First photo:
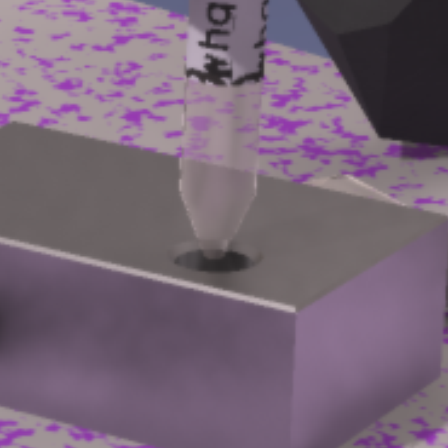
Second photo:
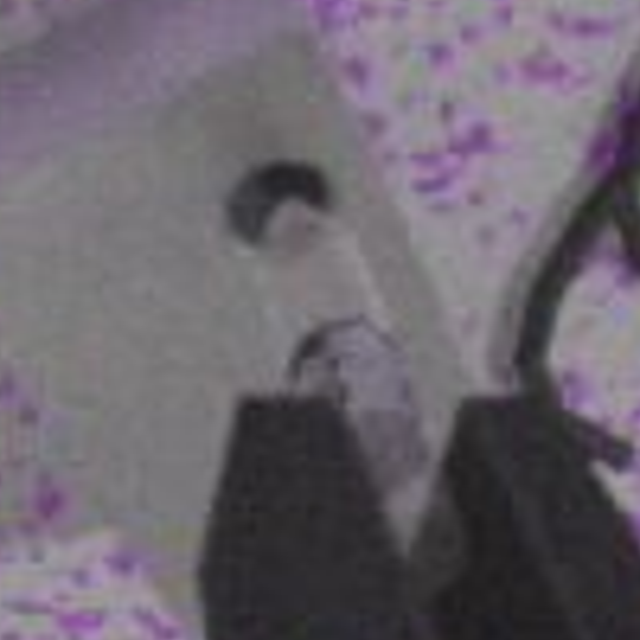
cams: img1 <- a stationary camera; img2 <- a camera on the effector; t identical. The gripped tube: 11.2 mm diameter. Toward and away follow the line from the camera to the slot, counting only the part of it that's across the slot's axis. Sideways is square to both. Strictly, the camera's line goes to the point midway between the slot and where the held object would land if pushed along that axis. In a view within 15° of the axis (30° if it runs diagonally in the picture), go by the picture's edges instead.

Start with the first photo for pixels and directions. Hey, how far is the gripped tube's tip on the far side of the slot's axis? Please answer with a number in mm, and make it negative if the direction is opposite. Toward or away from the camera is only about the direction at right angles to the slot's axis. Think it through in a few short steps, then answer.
The first photo: tip at [213, 256], slot at [214, 255]
The second photo: tip at [289, 209], slot at [283, 213]
Let g be the gap along the axis, d the offset away from the first photo's camera, and s the offset to the right in the first photo
s ≈ -0.2 mm
In the first photo it looks -0.1 mm out along the axis: 0.94 g + 0.35 d = -0.1
In the second photo it looks 0.9 mm across the axis (right is positive): -0.84 d - 0.54 s = 0.9
Solving: g = 0.2 mm, d = -0.9 mm
Final answer: -0.9

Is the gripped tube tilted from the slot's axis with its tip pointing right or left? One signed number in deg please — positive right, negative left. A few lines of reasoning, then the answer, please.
Tip at [213, 256]
30 mm back along its center line: [225, 59]
If it were straight, that would be at [220, 61]
The difference has a component of 4.3 px right
At about 6.93 px/mm, that's 4.3 / 6.93 = 0.6 mm
Its tail end leans asin(0.6 / 30) = 1° that way, so its tip points left
Final answer: -1

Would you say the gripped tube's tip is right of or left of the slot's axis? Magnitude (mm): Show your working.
Tip at [213, 256], slot at [214, 255]
Gap along the axis ≈ 0.2 mm
Pushed straight in, it lands at [213, 257]
Its miss has a component of 1.2 px left
Scale that way ≈ 6.78 px/mm
Offset = 1.2 / 6.78 = 0.2 mm
Final answer: 0.2 mm left
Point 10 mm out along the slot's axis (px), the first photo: [217, 191]
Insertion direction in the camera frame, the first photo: [-0.03, 0.93, 0.37]
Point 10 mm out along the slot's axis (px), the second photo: [303, 263]
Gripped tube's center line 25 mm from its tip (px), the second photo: [336, 346]
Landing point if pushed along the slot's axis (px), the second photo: [289, 208]

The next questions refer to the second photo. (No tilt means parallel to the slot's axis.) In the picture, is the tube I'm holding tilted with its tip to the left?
No

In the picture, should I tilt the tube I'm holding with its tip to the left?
Yes
